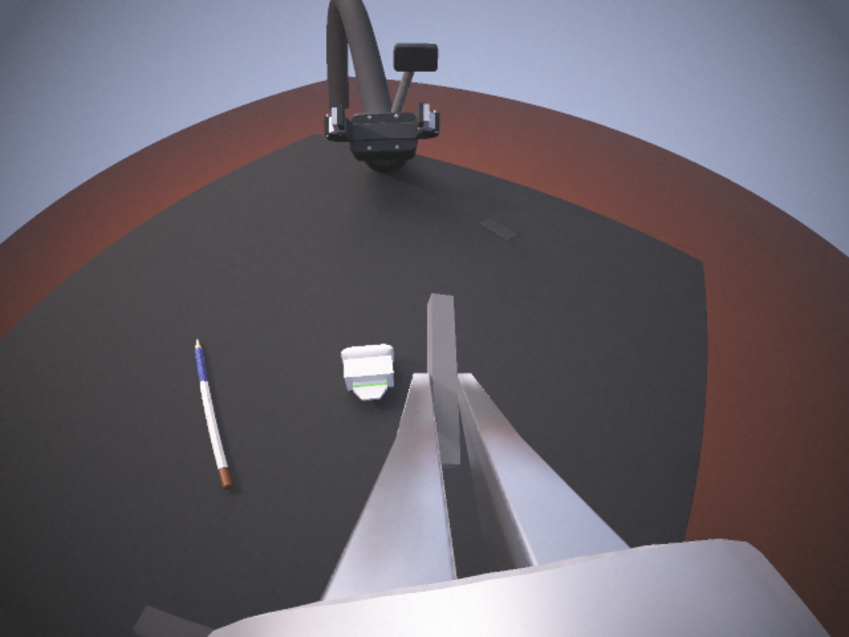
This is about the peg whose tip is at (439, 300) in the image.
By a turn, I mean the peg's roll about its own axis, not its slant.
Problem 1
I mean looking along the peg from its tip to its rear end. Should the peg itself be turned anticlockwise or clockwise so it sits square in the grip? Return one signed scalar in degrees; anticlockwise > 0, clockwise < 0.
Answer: -10
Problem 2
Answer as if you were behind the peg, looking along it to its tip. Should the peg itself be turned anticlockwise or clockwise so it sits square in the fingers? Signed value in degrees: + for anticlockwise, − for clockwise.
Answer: +10
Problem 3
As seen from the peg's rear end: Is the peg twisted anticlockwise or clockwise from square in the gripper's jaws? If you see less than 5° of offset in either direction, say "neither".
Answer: Clockwise
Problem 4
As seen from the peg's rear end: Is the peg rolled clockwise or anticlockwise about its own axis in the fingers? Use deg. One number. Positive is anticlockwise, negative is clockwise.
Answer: -10
